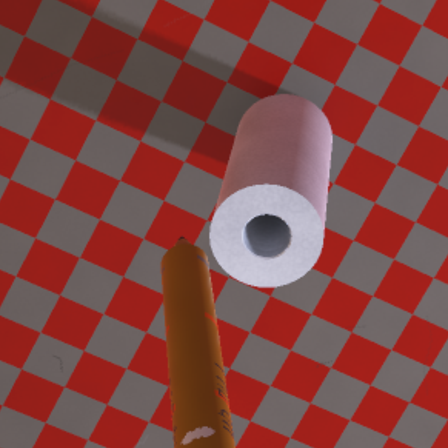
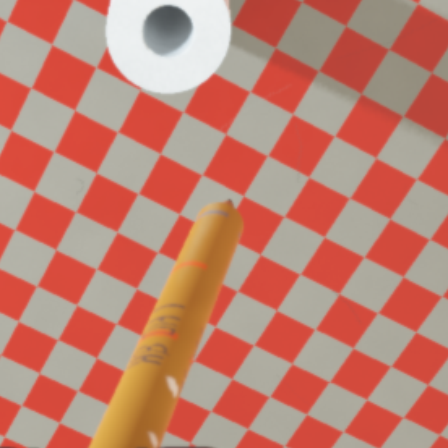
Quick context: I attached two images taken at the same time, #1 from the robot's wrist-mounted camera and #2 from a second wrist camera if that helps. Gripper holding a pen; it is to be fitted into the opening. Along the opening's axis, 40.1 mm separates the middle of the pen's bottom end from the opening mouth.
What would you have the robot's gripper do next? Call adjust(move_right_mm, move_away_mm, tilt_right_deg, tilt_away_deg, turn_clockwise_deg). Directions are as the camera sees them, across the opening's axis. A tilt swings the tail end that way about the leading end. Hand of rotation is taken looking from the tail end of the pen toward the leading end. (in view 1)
adjust(15.4, 14.3, -10, 2, 0)
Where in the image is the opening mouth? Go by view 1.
(266, 236)
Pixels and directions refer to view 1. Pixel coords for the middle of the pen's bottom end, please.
(181, 238)
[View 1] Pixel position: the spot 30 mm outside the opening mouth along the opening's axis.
(254, 301)
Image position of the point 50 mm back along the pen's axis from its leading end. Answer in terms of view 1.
(197, 383)
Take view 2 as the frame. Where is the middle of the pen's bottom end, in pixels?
(229, 201)
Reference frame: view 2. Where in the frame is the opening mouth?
(168, 31)
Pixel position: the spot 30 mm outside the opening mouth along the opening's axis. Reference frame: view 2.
(164, 80)
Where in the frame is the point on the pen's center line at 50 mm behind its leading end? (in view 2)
(174, 330)
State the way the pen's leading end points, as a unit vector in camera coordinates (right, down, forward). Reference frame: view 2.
[0.24, -0.53, 0.81]
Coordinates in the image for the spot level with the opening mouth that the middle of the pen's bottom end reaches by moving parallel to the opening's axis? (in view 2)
(226, 122)
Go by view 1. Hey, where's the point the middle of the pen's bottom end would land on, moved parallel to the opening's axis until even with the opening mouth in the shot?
(207, 157)
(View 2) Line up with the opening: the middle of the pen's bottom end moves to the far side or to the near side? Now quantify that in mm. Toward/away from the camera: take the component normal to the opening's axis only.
Near side, 18 mm
